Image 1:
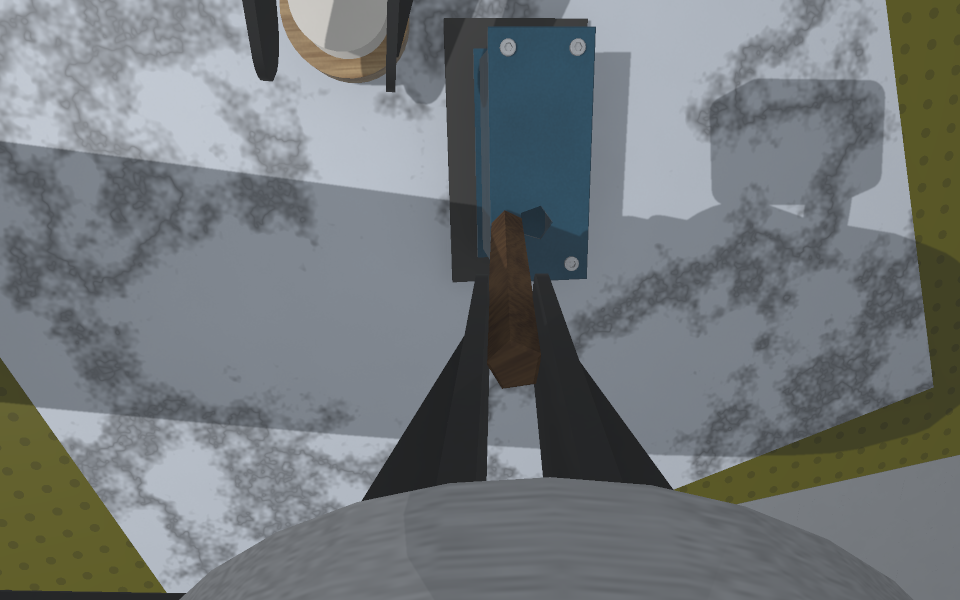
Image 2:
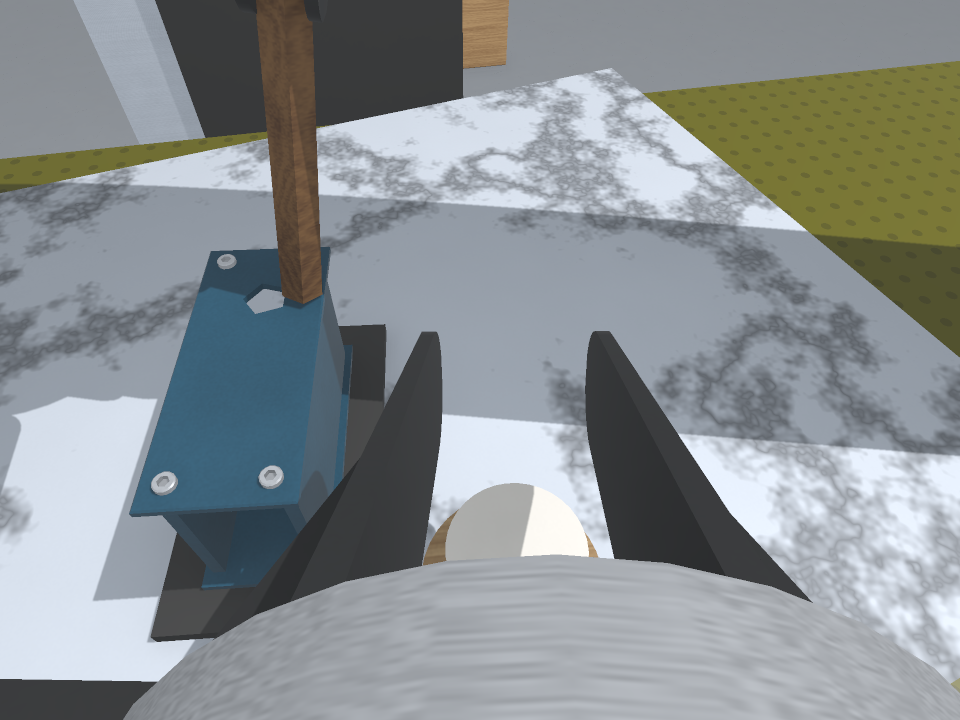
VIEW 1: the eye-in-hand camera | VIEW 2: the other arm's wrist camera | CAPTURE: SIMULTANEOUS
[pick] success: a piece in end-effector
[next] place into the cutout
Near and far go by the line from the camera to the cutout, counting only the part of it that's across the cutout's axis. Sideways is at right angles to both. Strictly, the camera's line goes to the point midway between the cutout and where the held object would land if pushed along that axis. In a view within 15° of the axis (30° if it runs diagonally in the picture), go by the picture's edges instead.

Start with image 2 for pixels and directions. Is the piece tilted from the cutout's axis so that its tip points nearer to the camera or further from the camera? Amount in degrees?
4° nearer
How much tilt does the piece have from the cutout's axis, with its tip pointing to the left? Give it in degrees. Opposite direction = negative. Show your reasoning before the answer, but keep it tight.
Tip at (302, 293)
50 mm back along its center line: (288, 84)
If it were straight, that would be at (244, 96)
The difference has a component of 47.6 px to the right
At about 5.51 px/mm, that's 47.6 / 5.51 = 8.6 mm
Its rear end leans asin(8.6 / 50) = 10° that way, so its tip points to the left
Final answer: +10
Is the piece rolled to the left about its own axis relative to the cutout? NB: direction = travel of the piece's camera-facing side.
No
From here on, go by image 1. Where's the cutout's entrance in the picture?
(535, 222)
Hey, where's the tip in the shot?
(507, 225)
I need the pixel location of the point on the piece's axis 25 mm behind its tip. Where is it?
(508, 250)
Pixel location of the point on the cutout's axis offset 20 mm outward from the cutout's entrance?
(550, 233)
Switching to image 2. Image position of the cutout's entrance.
(265, 298)
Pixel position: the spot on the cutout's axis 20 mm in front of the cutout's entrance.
(242, 233)
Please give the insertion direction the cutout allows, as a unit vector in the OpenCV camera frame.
[-0.01, 0.63, 0.77]
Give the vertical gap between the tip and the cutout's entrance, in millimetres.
0.9
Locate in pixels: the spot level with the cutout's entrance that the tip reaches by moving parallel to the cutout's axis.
(303, 295)
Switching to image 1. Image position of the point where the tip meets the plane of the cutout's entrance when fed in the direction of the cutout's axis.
(506, 224)
